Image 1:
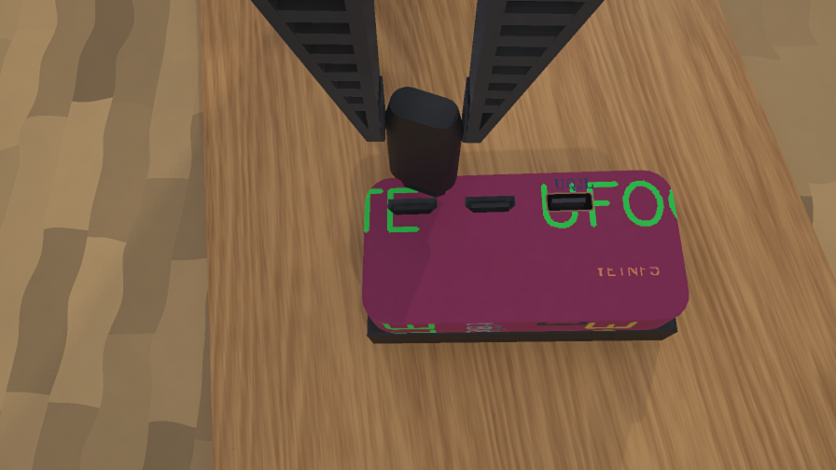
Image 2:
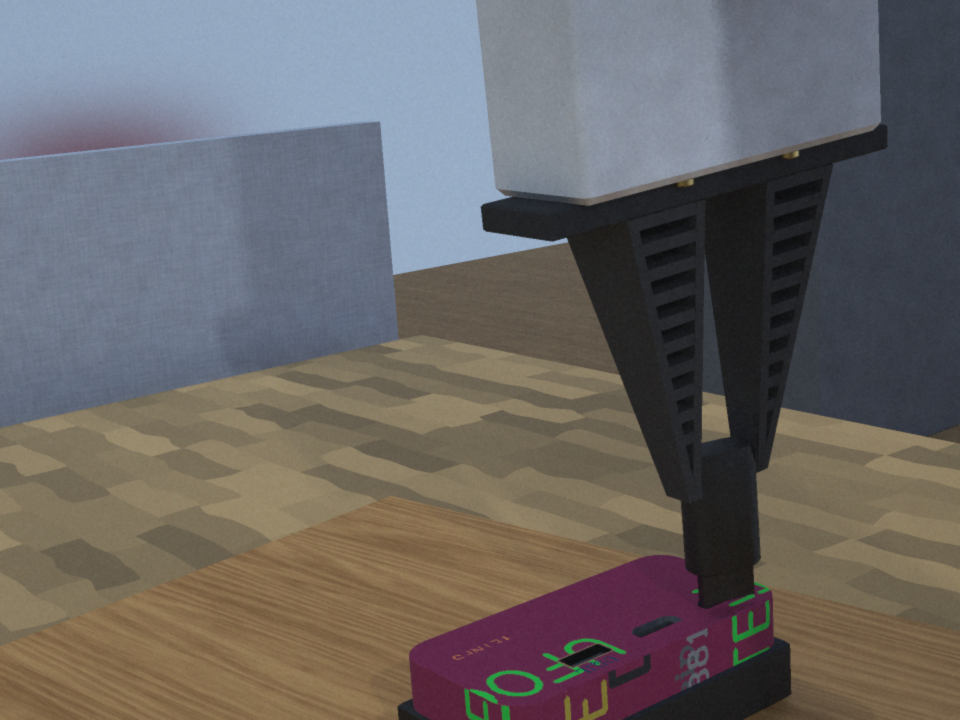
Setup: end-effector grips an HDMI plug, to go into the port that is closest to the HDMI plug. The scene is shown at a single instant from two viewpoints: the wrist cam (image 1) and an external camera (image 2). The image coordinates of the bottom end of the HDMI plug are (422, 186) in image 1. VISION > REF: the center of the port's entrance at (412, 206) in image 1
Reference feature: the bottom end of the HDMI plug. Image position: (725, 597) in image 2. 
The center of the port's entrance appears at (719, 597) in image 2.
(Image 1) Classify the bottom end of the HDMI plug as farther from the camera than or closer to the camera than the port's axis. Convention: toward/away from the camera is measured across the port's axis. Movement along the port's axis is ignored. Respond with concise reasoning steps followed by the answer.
Image 1: bottom at (422, 186), port at (412, 206)
Image 2: bottom at (725, 597), port at (719, 597)
Let g be the gap along the axis, d the offset away from image 1's camera, and s the offset to the right in image 1
s ≈ 4.2 mm
In image 1 it looks 5.2 mm out along the axis: 0.4 g + 0.92 d - 0.03 s = 5.2
In image 2 it looks 0.2 mm out along the axis: 0.92 g - 0.21 d - 0.32 s = 0.2
Solving: g = 2.7 mm, d = 4.6 mm
=> Farther
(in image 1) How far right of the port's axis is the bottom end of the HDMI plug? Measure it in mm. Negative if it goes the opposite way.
4.2
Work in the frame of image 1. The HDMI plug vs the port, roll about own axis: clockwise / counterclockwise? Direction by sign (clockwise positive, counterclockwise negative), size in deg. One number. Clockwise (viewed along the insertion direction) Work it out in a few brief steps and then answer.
Across its bottom, its midline runs from (400, 178) to (445, 193)
Matched to the port, that would run from (399, 186) to (446, 186)
So it's rolled about 20° clockwise
=> 20
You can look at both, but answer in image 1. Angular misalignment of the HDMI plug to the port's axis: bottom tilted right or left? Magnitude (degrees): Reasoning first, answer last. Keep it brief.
Bottom at (422, 186)
30 mm back along its center line: (423, 130)
If it were straight, that would be at (414, 134)
The difference has a component of 9.4 px right
At about 4.06 px/mm, that's 9.4 / 4.06 = 2.3 mm
Its back end leans asin(2.3 / 30) = 4° that way, so its bottom points left
=> Left, 4°
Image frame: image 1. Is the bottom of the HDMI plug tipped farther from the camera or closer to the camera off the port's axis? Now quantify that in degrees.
Closer, 1°
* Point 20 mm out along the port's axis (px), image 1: (406, 176)
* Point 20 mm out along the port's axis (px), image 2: (716, 523)
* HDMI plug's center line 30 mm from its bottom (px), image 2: (718, 485)
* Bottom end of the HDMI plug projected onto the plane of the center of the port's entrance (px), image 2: (725, 607)
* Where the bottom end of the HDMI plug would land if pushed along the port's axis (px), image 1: (423, 190)
